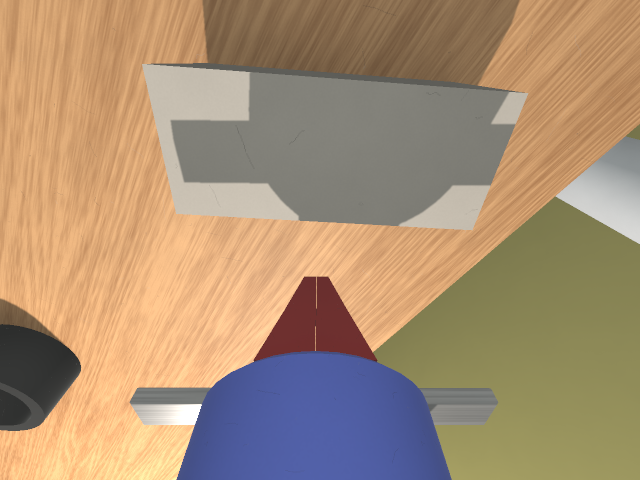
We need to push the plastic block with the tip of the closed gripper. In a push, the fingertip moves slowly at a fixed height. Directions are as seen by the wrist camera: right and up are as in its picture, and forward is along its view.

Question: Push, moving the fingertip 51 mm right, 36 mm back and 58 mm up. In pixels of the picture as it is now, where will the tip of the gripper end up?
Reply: (428, 169)

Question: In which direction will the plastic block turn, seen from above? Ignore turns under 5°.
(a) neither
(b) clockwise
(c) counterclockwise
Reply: c

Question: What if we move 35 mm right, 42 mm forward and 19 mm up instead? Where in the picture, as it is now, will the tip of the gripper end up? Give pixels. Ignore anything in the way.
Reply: (365, 250)

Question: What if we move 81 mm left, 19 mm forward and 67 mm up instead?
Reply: (190, 177)
